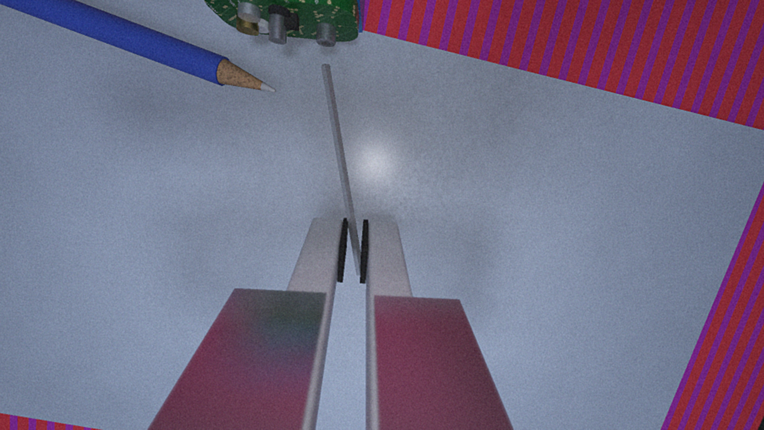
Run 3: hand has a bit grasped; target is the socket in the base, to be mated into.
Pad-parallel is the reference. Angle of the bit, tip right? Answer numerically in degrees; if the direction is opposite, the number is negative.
-13.2

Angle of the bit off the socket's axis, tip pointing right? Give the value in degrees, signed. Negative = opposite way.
-13.0

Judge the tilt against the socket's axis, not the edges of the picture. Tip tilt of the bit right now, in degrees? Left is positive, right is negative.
+13.0°

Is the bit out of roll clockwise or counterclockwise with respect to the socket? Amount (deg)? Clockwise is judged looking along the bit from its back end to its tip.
Can't tell exactly from this view: probably between 14.0° clockwise and 32.0° counterclockwise. I'd look again from closer, or from another side.

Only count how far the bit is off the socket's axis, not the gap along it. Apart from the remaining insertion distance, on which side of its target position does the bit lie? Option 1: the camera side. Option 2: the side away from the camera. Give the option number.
2

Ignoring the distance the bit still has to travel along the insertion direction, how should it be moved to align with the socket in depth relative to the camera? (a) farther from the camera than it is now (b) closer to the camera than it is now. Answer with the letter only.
b
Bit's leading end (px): (325, 65)
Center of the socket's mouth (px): (325, 43)
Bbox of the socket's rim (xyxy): [320, 41, 331, 45]
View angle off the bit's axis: 72.4°
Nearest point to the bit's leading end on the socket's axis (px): (324, 63)
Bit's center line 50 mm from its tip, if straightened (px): (318, 203)
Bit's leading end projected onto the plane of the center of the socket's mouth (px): (326, 46)
